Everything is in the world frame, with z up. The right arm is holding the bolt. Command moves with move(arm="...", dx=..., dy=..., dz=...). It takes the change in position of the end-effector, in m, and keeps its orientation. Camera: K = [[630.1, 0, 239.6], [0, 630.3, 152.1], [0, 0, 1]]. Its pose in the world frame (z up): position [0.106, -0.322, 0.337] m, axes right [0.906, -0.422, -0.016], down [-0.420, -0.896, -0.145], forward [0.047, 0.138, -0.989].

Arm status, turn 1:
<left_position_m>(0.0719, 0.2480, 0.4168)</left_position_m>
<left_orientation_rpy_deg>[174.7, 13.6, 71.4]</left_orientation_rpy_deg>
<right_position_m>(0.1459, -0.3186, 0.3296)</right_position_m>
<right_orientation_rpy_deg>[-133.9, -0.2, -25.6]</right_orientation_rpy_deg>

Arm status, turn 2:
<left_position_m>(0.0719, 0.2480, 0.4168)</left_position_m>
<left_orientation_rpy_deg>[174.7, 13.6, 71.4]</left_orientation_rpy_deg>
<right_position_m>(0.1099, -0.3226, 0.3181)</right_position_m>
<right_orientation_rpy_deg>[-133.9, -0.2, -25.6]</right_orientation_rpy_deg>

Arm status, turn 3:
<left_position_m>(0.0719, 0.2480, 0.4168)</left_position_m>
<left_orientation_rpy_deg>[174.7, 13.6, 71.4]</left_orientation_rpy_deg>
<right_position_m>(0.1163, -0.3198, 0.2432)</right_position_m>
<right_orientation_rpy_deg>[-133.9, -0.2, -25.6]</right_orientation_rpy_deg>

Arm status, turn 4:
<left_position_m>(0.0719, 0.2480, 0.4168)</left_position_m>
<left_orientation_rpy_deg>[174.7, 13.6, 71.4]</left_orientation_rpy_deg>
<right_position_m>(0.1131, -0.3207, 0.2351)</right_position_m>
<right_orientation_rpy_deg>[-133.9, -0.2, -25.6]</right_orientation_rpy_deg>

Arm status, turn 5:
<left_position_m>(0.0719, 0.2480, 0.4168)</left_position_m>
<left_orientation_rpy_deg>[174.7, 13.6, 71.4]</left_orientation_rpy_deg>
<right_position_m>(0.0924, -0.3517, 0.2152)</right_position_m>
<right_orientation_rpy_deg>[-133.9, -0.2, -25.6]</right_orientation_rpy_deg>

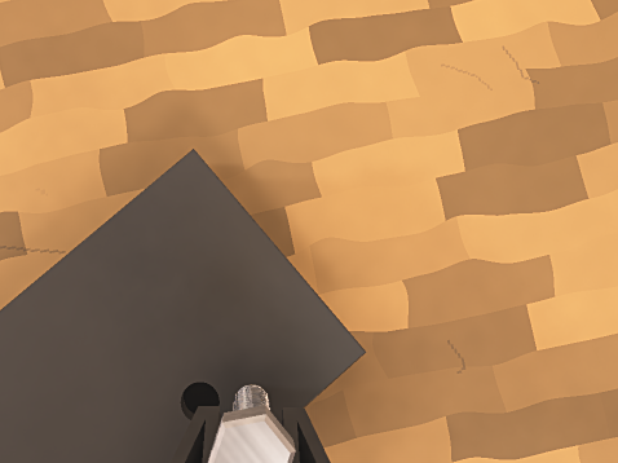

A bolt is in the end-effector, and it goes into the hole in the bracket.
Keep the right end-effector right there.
move(arm="right", dx=0.0000, dy=0.0000, dz=0.0000)

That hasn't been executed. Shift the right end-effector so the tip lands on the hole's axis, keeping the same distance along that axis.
move(arm="right", dx=-0.0104, dy=0.0048, dz=0.0000)

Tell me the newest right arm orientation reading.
[-133.9, -0.2, -25.6]
